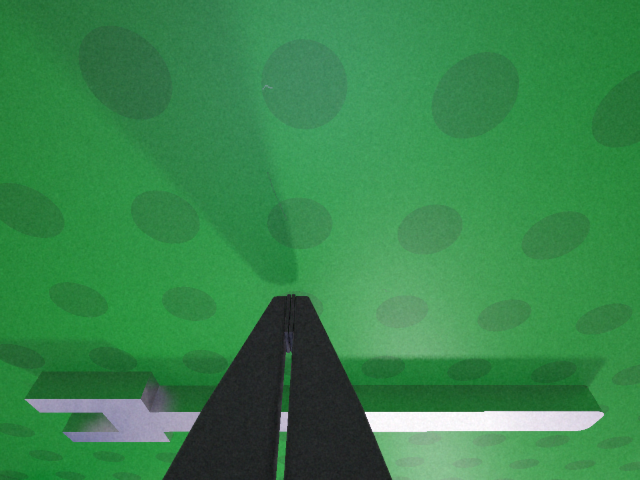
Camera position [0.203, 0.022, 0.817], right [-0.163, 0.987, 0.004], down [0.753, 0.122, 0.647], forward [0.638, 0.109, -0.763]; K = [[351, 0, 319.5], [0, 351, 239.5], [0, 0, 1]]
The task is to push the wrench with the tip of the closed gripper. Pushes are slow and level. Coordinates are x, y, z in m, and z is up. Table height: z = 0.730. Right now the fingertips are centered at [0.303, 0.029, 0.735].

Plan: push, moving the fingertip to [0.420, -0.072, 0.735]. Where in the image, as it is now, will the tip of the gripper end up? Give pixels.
[83, 422]

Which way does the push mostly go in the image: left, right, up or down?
left

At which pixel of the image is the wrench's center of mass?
[300, 408]

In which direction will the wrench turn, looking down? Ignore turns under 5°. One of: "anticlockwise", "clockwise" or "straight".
anticlockwise

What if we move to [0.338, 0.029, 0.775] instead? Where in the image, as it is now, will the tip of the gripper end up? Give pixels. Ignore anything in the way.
[274, 461]

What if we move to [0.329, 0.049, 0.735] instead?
[332, 349]

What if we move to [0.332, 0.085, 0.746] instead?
[420, 383]

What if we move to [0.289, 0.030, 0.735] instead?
[299, 276]
